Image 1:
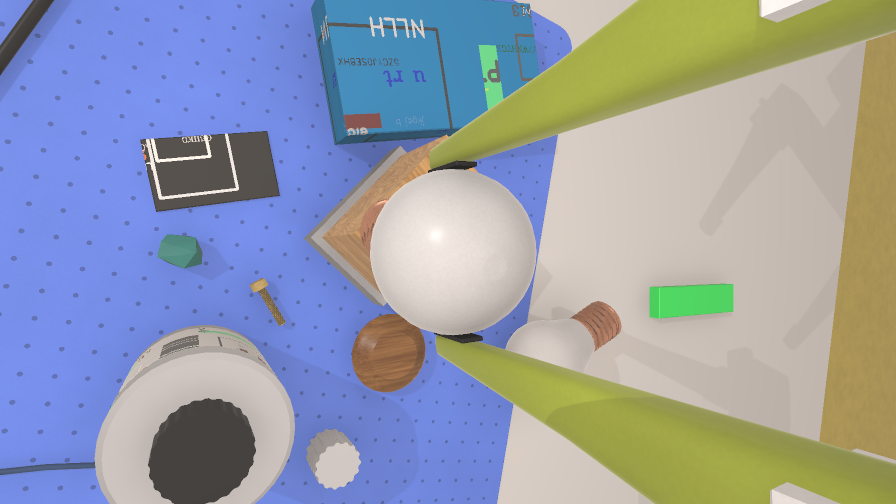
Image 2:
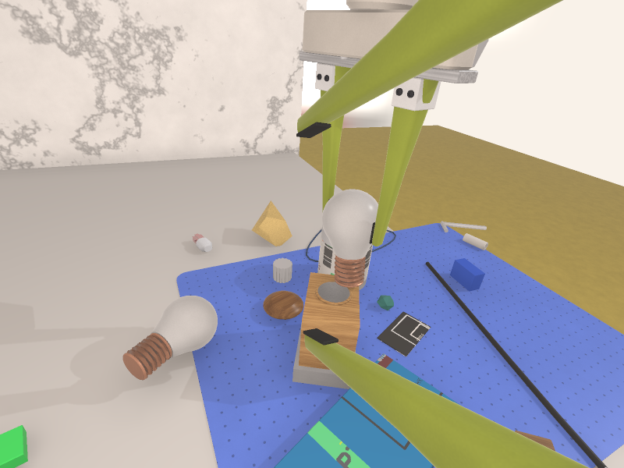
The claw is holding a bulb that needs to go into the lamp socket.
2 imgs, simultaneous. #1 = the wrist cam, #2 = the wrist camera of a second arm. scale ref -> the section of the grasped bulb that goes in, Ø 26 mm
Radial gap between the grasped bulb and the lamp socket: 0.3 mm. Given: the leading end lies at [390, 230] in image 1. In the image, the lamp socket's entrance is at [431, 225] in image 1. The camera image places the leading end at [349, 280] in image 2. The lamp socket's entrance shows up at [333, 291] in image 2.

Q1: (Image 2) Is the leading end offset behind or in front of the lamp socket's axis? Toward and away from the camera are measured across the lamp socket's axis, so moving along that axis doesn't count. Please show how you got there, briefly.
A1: Image 2: leading end at [349, 280], lamp socket at [333, 291]
Image 1: leading end at [390, 230], lamp socket at [431, 225]
Let g be the gap along the axis, d the offset away from image 2's camera, and s the offset to the right in image 2
s ≈ 11.3 mm
In image 2 it looks 11.2 mm out along the axis: 0.78 g + 0.62 d - 0.02 s = 11.2
In image 1 it looks -16.4 mm out along the axis: 0.44 g - 0.72 d - 0.53 s = -16.4
Solving: g = 2.1 mm, d = 15.8 mm
Final answer: behind

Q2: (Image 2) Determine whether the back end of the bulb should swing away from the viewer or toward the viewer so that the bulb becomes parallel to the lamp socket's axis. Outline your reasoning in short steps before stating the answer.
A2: If it were straight, the bulb would be seen about 53° from end-on
It's seen about 61° from end-on
Its back end leans 61 - 53 = 8° away from the viewer, so its leading end points toward the viewer
Final answer: toward

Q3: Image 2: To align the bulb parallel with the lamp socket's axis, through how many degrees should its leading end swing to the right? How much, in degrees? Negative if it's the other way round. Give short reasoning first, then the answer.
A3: Leading end at [349, 280]
50 mm back along its center line: [351, 226]
If it were straight, that would be at [356, 229]
The difference has a component of 5.7 px to the left
At about 1.26 px/mm, that's 5.7 / 1.26 = 4.5 mm
Its back end leans asin(4.5 / 50) = 5° that way, so its leading end points to the right
Final answer: -5

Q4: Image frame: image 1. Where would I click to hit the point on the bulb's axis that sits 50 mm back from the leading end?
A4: [444, 249]

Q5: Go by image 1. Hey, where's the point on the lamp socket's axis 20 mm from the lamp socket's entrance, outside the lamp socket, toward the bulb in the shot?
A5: [454, 223]

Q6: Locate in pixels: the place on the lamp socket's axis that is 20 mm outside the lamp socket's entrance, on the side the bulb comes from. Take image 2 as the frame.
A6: [336, 272]

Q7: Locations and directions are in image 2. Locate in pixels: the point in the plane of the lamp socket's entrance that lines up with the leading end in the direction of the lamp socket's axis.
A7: [348, 282]

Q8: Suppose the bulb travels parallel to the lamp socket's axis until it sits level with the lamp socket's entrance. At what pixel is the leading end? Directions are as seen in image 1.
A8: [388, 230]

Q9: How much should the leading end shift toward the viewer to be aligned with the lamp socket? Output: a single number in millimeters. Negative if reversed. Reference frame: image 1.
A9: -19.3

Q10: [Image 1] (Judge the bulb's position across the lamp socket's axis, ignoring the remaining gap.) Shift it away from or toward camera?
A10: Away
